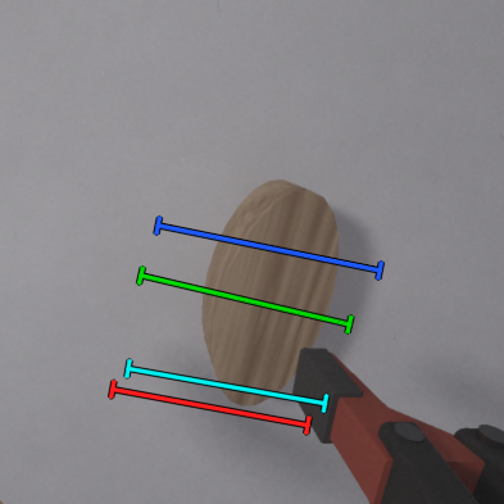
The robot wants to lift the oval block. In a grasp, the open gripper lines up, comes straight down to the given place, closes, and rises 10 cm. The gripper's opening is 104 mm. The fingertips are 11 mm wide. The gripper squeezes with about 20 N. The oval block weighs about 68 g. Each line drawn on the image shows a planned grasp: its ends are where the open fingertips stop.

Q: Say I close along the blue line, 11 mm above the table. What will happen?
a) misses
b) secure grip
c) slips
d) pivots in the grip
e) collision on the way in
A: b
